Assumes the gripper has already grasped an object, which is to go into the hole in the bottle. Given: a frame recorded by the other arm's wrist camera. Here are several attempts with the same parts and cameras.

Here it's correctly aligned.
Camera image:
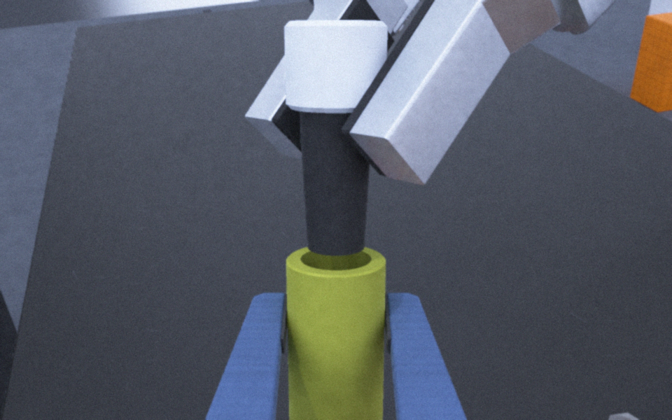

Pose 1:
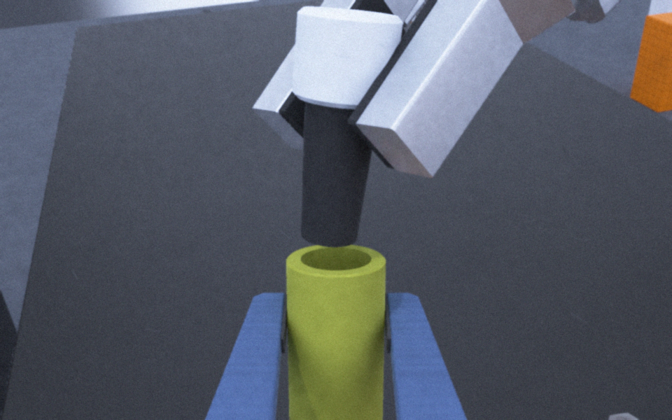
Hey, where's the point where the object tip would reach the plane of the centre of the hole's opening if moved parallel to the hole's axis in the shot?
(329, 256)

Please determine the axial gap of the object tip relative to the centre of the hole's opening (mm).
4.6 mm

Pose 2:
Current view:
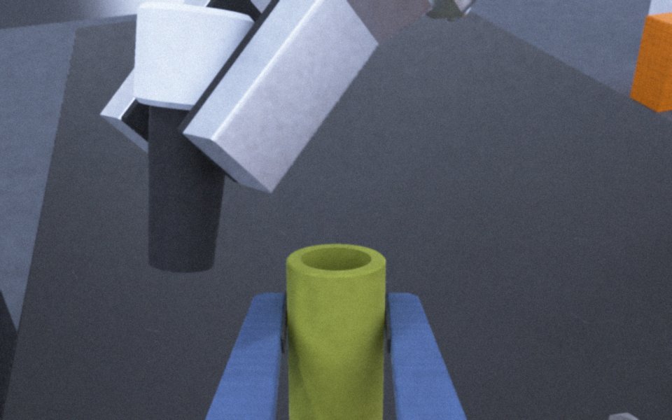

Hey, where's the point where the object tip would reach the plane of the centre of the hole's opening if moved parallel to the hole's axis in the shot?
(182, 285)

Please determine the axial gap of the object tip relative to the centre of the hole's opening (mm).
4.5 mm

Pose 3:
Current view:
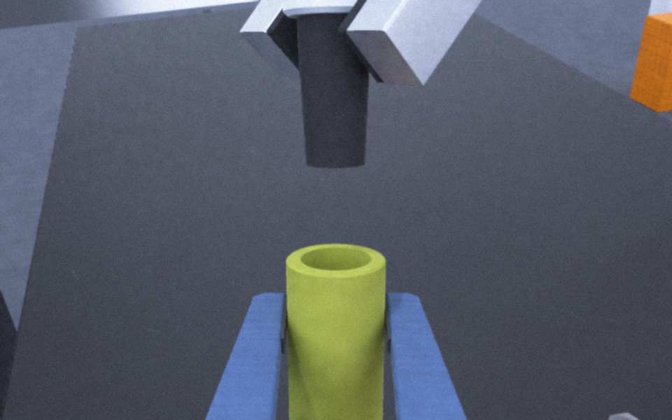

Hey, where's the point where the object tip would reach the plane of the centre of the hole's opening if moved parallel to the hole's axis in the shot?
(335, 258)

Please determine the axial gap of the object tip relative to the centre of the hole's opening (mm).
20.2 mm

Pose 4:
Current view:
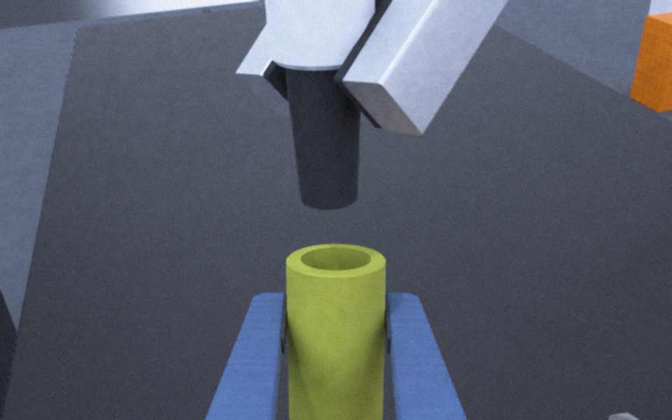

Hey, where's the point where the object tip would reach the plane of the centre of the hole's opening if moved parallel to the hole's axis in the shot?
(329, 256)

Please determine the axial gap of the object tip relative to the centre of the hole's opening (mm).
13.0 mm

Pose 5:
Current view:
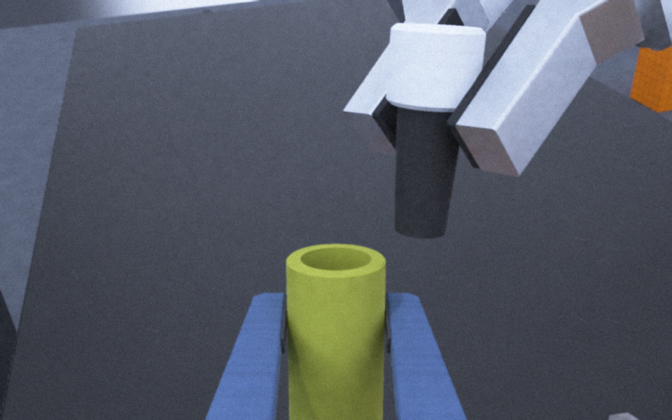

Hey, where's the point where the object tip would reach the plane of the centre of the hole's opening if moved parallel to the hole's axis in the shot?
(419, 238)

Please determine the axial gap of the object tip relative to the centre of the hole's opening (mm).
2.0 mm
